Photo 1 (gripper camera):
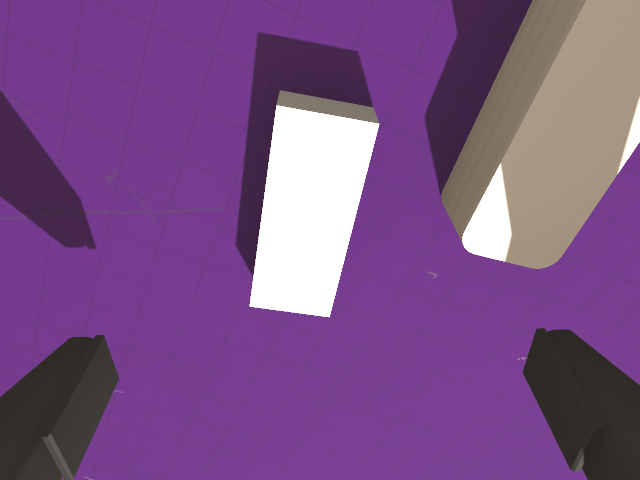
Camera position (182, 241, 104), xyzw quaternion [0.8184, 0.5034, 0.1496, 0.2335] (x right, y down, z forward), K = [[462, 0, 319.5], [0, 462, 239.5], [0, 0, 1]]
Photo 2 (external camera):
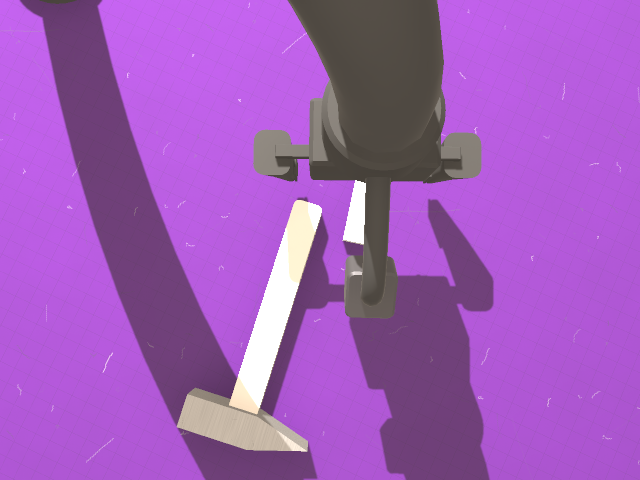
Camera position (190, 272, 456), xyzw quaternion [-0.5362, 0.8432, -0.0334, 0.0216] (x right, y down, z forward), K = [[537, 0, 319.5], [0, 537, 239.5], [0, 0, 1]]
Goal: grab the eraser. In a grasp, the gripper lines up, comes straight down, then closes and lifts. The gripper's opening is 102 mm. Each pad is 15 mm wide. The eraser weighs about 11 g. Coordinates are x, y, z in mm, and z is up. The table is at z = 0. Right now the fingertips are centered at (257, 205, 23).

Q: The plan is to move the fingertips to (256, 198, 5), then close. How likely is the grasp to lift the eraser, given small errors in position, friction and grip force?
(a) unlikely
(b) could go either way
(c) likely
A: b
